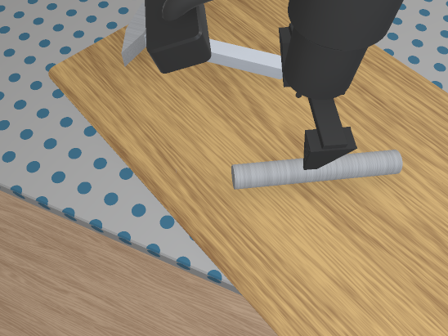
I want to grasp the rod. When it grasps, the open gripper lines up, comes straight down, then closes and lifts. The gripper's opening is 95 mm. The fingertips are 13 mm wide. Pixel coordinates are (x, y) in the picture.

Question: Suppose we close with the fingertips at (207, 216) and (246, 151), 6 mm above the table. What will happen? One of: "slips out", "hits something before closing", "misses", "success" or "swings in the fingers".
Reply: slips out
